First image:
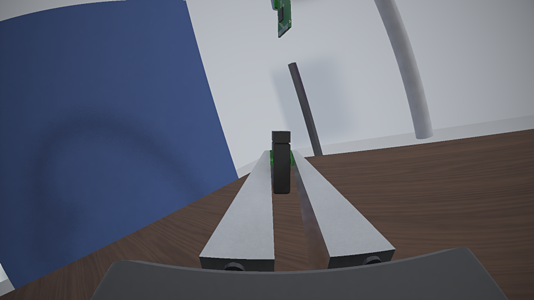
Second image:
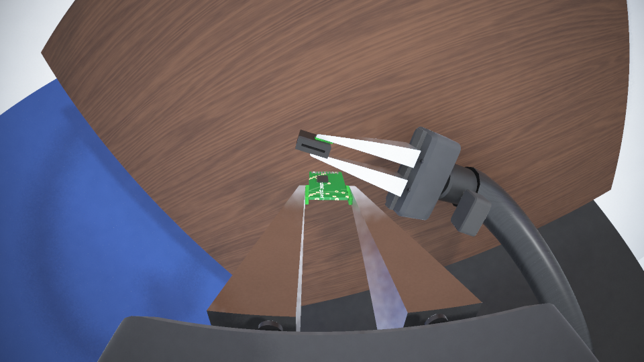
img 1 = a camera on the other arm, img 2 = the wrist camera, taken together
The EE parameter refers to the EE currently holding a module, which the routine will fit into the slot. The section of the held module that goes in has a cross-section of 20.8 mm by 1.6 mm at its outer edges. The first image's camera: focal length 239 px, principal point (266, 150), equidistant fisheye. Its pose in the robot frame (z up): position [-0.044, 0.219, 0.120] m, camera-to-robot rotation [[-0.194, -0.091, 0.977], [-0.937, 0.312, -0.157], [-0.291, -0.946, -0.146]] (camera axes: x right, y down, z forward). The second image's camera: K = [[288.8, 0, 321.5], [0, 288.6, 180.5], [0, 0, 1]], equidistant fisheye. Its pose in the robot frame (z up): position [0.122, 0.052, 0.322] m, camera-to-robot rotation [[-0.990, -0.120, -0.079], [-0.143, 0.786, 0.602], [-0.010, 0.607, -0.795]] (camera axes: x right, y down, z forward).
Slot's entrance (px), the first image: (280, 131)
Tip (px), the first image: (284, 32)
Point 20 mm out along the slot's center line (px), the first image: (280, 101)
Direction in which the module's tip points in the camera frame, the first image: [0.00, 1.00, 0.09]
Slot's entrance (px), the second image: (313, 148)
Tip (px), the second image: (325, 172)
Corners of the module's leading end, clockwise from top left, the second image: (309, 171), (341, 171), (341, 174), (309, 173)
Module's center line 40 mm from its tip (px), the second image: (328, 197)
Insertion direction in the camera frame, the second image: [-0.03, -0.35, 0.94]
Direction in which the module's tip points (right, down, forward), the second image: [-0.03, -0.35, 0.94]
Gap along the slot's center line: 67.4 mm
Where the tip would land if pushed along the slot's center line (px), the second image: (321, 147)
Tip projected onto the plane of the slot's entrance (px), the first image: (285, 131)

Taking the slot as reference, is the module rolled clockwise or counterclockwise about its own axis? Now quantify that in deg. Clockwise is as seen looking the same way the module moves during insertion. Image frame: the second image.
Counterclockwise, 17 degrees

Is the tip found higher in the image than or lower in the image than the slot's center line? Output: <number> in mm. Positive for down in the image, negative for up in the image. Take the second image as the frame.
-0.5

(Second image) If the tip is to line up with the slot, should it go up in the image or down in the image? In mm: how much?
Down, 0.5 mm

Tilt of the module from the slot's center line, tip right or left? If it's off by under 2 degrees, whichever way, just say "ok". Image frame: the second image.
ok
